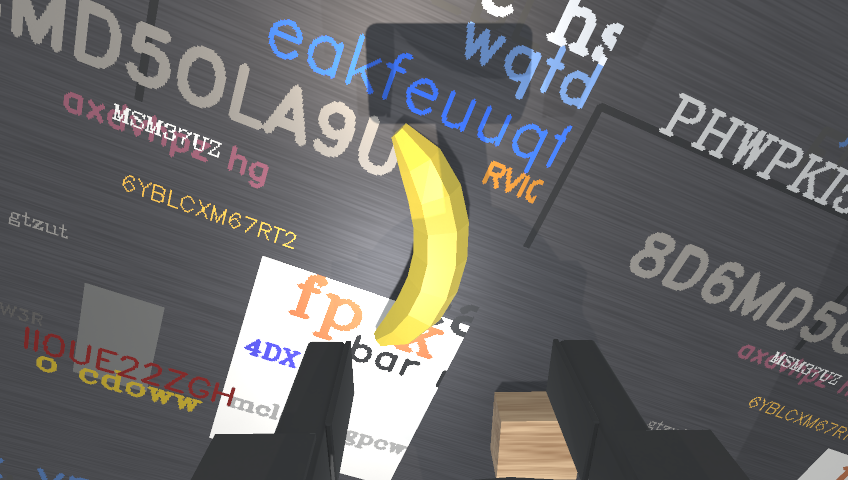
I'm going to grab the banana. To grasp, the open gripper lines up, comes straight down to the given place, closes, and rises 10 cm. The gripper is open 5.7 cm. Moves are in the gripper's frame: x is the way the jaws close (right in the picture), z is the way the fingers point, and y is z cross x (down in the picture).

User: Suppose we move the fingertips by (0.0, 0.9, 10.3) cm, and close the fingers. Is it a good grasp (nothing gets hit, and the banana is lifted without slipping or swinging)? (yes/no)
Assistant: yes

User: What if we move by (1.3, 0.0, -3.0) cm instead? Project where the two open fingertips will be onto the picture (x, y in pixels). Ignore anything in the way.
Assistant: (391, 451) and (640, 448)

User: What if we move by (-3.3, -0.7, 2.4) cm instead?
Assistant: (261, 303) and (432, 302)
